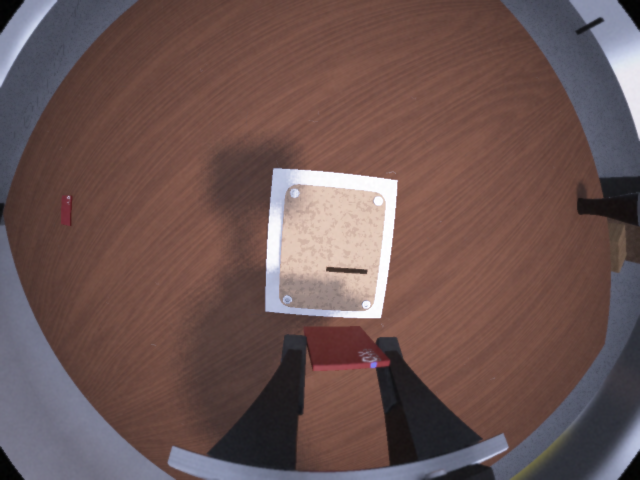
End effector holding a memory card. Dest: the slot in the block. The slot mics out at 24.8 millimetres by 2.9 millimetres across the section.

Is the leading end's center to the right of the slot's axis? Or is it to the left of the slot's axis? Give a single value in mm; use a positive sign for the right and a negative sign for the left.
-16.0
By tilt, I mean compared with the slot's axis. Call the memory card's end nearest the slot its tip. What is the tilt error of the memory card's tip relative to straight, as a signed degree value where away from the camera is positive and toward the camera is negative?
+3°
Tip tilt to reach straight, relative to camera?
3° toward the camera.
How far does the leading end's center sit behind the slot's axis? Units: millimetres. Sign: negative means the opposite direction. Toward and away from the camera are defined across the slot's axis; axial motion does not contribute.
9.0
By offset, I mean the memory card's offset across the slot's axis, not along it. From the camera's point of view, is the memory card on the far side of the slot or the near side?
The far side
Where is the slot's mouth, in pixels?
[347, 270]
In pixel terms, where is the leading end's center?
[332, 328]
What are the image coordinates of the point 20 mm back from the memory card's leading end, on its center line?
[343, 349]
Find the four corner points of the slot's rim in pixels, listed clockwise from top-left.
[326, 266], [367, 269], [367, 274], [325, 271]
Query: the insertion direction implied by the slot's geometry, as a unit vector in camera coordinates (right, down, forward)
[-0.03, -0.12, 0.99]
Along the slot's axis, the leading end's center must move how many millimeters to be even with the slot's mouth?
45.9 mm
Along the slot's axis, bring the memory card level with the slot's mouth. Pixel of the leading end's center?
[326, 292]
